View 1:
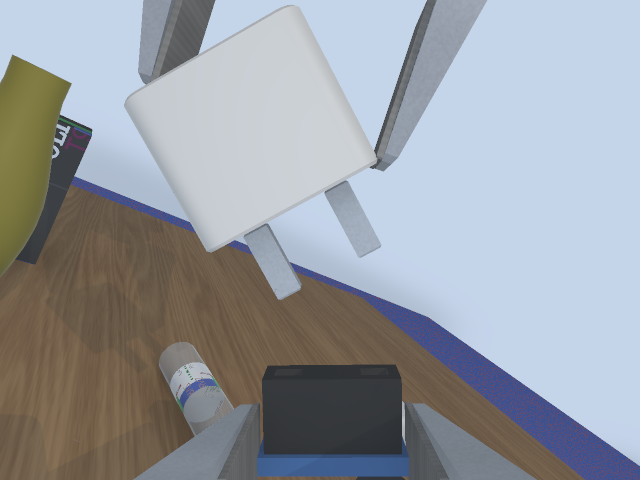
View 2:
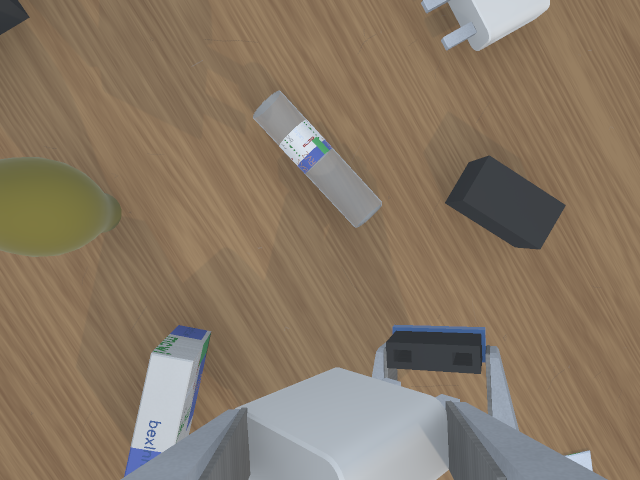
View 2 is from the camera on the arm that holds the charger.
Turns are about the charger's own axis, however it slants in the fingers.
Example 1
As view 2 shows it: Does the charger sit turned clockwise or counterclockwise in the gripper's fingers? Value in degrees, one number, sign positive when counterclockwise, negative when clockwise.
3
